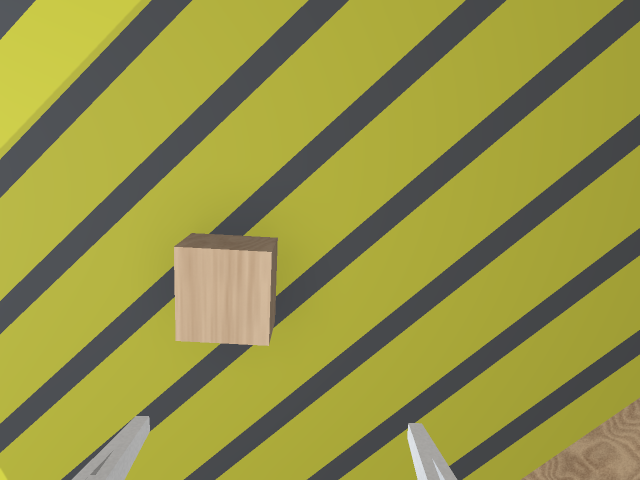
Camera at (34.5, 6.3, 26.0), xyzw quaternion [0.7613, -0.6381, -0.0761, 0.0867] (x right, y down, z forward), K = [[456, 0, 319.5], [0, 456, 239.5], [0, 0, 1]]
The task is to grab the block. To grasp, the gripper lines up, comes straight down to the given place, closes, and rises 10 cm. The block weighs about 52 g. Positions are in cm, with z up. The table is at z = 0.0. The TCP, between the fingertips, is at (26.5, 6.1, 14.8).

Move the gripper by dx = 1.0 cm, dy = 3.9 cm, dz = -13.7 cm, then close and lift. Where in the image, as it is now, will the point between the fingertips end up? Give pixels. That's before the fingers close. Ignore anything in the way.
(235, 248)

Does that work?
Yes.

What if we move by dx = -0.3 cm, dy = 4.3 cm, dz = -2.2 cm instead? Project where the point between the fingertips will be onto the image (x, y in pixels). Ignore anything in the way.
(151, 372)

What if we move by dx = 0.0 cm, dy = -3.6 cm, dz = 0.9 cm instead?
(411, 470)
